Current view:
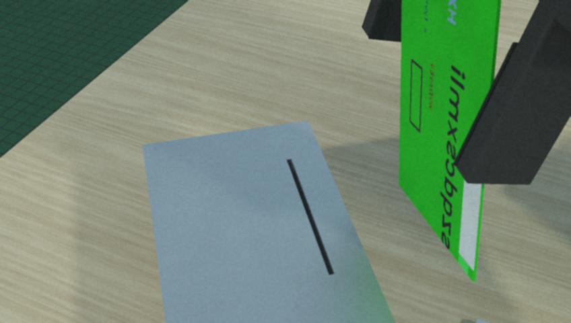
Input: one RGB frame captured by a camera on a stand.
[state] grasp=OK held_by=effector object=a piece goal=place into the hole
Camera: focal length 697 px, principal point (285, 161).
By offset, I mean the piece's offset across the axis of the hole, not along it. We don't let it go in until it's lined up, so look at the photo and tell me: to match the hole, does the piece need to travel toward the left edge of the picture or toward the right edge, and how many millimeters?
Toward the left edge, 40 mm
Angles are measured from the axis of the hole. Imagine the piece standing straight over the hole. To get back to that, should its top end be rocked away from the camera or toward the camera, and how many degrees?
Toward the camera, 10 degrees.
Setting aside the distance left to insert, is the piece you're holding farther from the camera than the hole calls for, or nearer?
Nearer
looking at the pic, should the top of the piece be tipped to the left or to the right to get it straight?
right
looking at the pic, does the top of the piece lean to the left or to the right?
left
